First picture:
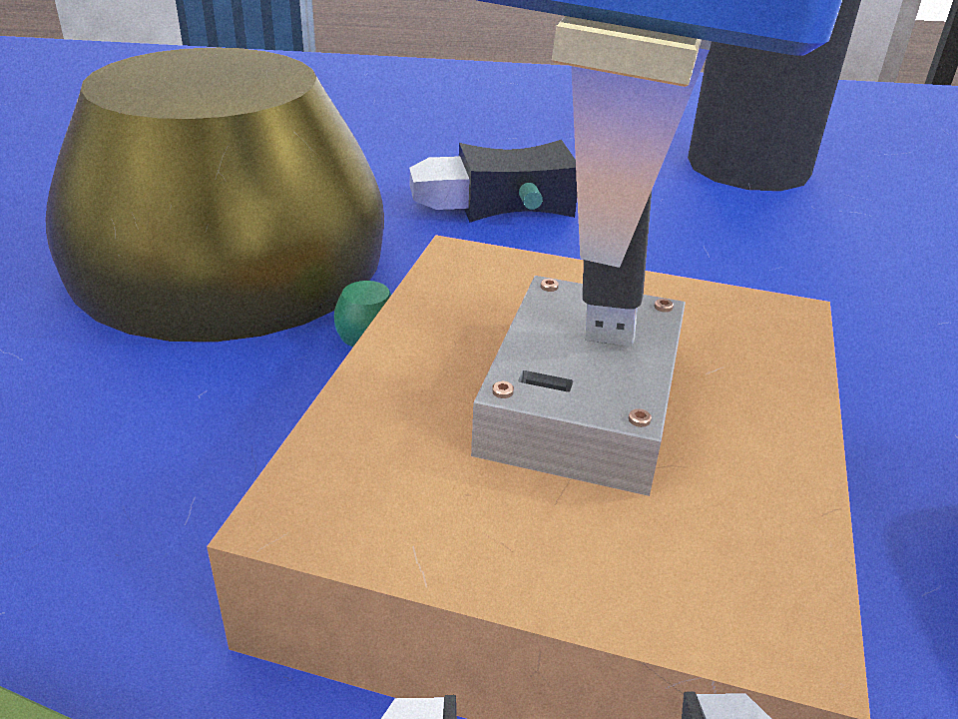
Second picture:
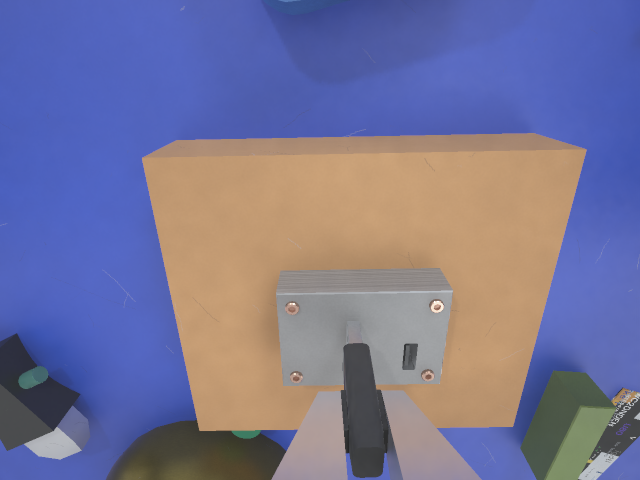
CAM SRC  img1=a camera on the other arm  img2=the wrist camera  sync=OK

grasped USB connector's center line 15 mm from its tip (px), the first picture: (613, 288)

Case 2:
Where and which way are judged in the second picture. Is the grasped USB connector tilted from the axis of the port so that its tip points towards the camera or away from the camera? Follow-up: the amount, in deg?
towards, 4°

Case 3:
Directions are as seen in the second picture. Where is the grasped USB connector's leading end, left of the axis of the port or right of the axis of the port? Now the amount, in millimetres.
left, 19 mm

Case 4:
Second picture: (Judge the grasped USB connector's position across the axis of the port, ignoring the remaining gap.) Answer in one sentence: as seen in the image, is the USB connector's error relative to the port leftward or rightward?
Its error is leftward.
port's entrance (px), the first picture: (545, 381)
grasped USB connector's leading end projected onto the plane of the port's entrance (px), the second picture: (352, 332)
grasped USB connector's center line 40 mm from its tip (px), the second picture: (365, 435)
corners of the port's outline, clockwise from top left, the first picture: (522, 369), (573, 380), (569, 392), (517, 381)
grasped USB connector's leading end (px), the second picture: (352, 333)
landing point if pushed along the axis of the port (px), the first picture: (609, 341)
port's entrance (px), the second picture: (409, 356)
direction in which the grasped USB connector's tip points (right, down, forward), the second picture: [-0.01, -0.48, 0.88]

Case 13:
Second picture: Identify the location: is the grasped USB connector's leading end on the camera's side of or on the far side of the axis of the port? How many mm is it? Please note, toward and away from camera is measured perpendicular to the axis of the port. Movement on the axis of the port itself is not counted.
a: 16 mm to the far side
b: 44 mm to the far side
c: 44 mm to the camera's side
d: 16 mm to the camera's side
d
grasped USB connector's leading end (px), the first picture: (610, 339)

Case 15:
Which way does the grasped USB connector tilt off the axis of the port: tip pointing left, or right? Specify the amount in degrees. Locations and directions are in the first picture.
right, 4°
